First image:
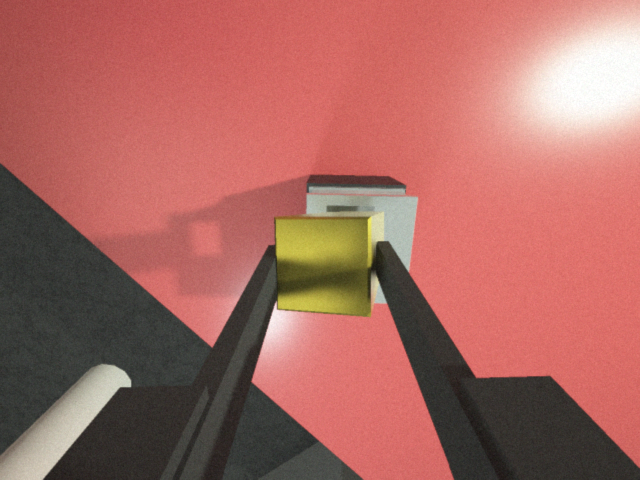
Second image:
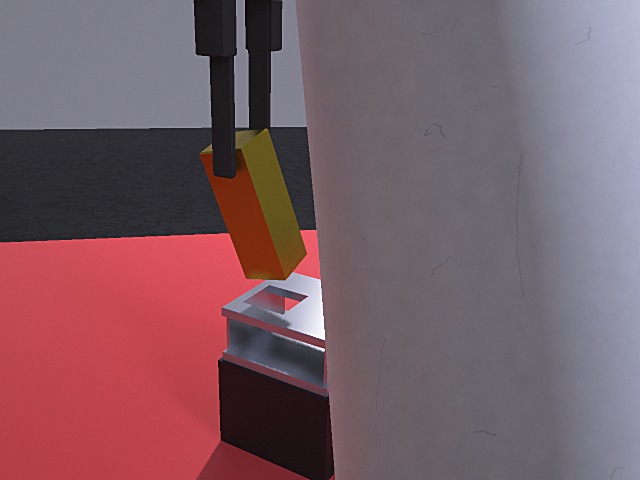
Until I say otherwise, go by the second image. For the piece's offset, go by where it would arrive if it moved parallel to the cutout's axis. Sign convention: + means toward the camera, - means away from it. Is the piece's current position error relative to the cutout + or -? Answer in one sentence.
The error is -.
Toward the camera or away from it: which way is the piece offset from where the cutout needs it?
Away
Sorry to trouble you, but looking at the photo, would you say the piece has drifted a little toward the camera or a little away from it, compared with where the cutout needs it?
away
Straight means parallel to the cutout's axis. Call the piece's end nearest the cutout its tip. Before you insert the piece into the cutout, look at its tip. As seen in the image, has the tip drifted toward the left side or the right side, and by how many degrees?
The right side, 17 degrees
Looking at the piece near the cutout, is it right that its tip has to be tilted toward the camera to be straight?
Yes
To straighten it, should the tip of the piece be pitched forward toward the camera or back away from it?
The tip should be pitched forward toward the camera.
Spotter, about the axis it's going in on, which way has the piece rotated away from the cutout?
Counterclockwise
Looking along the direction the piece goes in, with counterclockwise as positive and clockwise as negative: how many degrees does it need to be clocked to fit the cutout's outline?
-3°
